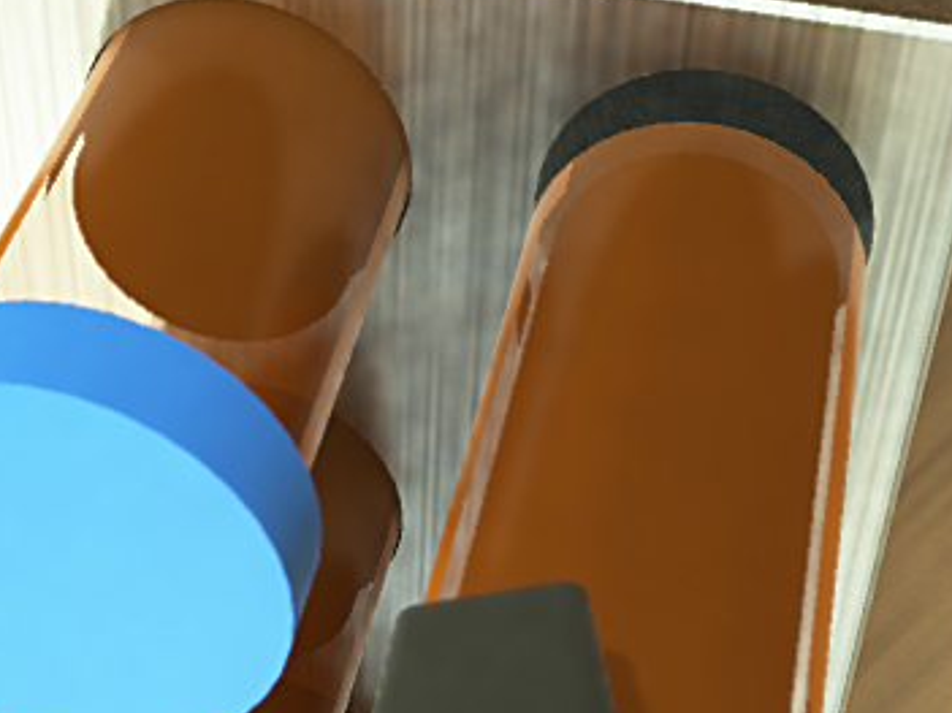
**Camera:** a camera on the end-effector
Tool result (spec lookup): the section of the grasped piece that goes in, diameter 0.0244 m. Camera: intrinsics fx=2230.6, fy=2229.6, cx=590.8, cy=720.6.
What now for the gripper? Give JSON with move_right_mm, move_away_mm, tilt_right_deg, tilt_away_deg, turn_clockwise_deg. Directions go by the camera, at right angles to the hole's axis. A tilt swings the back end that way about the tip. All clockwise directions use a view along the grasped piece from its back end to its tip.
{"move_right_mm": -0.1, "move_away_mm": 0.1, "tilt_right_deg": 0, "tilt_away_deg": 0, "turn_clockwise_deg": 0}
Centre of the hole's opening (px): (703, 222)
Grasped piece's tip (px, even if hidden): (696, 265)
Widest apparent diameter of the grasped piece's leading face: 305 px
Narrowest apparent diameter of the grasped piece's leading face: 254 px
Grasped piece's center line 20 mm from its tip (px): (662, 441)
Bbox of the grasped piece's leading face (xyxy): [545, 130, 849, 387]
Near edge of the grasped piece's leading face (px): (721, 133)
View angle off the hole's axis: 34°
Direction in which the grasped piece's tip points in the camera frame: [0.14, -0.72, 0.68]
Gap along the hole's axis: 5 mm
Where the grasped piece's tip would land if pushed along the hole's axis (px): (704, 221)
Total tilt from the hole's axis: 0°
